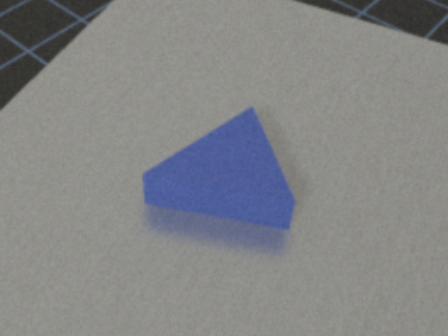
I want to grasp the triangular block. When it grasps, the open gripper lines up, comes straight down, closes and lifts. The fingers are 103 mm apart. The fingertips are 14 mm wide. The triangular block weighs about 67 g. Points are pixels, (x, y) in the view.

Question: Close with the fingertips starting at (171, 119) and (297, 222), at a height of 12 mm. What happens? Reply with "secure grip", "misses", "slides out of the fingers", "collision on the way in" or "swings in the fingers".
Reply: secure grip
